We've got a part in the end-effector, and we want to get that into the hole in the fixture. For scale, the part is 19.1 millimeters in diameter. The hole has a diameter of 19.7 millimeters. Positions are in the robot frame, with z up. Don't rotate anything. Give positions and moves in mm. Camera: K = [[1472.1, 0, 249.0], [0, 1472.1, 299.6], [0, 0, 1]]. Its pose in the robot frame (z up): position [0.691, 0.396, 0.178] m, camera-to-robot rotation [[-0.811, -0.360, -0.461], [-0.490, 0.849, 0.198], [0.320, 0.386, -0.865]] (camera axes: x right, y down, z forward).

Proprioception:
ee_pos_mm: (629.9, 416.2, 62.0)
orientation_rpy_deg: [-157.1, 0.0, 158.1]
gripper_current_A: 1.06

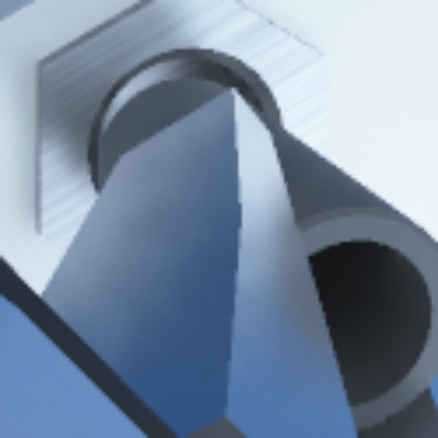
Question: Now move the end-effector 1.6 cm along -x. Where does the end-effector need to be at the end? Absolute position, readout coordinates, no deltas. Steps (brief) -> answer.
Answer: Now at (629.9, 416.2, 62.0)
Move by (-16.0, 0.0, 0.0)
x: 629.9 - 16.0 = 613.9
y: 416.2 + 0.0 = 416.2
z: 62.0 + 0.0 = 62.0
=> (613.9, 416.2, 62.0)
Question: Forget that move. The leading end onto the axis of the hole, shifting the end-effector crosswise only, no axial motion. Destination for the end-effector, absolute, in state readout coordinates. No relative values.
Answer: (629.4, 414.8, 62.0)
